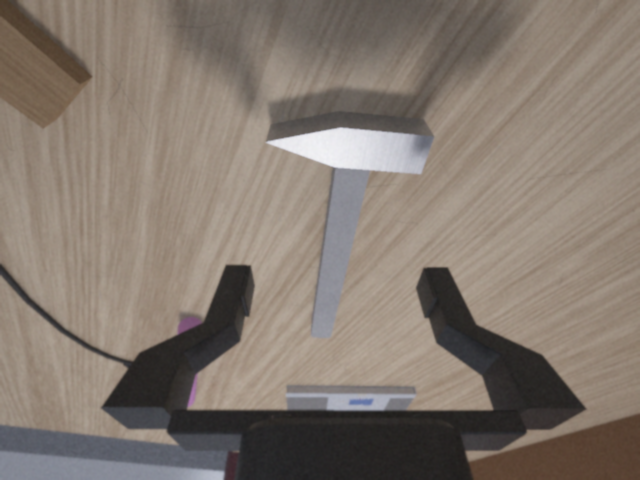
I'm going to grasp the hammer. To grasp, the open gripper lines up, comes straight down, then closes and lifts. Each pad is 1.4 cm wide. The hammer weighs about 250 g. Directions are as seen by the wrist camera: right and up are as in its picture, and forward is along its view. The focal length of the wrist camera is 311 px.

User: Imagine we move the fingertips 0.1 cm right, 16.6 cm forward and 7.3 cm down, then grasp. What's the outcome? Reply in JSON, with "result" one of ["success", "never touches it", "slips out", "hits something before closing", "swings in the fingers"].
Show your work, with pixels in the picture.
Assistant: Open fingertips: (292, 331) and (365, 332)
Their height above the table: 0.9 cm
Way in: clear.
The fingers overlap it by 0.6 cm from their tips.
Width at the pads: 1.8 cm
Once gripped, the pads press on it head-on.
Weight: about 250 g
Center of mass: (356, 163), 17.9 cm horizontally from the middle of where it's gripped
That's more twist than the pads can resist.
Answer: {"result": "swings in the fingers"}

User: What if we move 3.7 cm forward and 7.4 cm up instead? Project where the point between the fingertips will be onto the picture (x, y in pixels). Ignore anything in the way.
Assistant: (333, 132)

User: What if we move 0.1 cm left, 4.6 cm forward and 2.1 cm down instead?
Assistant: (330, 303)

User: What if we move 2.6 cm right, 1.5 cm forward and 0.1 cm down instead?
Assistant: (390, 274)

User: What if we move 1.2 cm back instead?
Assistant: (338, 280)

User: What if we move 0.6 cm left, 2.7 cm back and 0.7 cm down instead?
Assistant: (323, 307)

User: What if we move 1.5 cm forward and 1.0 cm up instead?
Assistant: (334, 251)

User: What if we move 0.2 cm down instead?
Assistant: (336, 281)

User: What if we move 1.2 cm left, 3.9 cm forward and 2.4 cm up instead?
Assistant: (310, 224)
